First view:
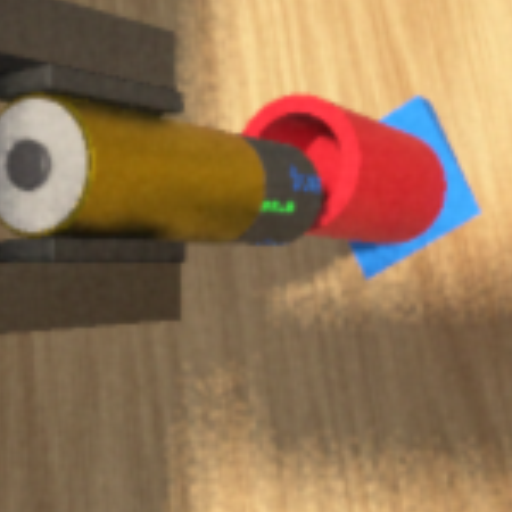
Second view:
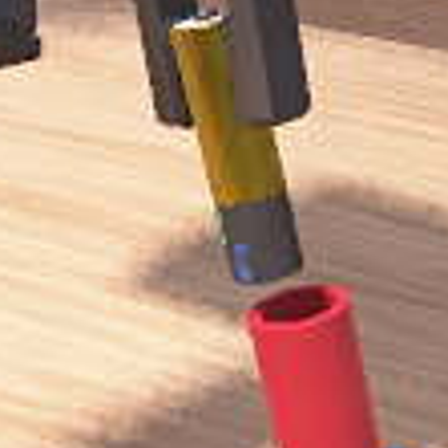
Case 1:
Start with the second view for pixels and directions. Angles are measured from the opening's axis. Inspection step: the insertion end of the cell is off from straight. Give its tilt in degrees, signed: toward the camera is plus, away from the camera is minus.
2°
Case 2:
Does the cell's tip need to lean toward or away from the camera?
It needs to lean away from the camera.
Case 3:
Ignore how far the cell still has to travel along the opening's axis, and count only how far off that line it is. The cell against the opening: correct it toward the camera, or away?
toward the camera
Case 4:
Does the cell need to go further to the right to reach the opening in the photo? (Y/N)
Y
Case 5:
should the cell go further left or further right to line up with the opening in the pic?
further right
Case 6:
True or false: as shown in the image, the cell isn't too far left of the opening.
False
